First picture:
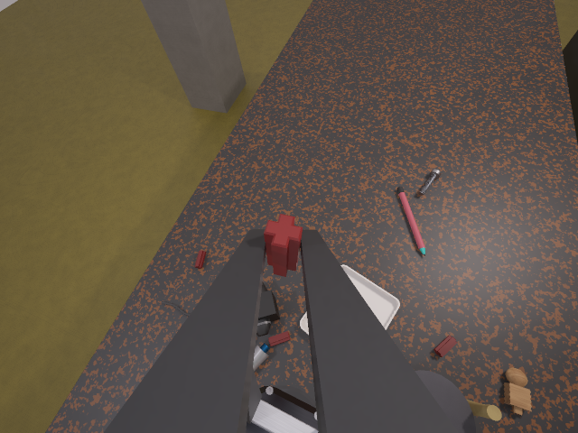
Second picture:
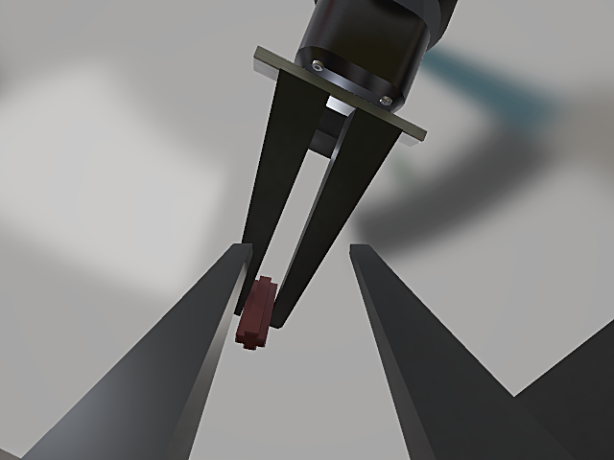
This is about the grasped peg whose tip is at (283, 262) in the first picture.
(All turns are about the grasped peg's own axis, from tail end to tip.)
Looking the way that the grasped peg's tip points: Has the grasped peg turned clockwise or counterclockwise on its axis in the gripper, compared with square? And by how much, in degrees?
13.2° clockwise
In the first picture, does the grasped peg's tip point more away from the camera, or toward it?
Away
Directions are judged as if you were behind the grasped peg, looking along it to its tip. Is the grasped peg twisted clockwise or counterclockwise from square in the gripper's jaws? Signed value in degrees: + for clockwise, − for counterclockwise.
13.2
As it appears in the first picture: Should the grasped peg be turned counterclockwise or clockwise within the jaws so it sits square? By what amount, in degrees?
13.2° counterclockwise
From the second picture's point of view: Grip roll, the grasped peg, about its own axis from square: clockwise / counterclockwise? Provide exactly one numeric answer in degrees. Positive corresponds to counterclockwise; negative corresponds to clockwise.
13.2
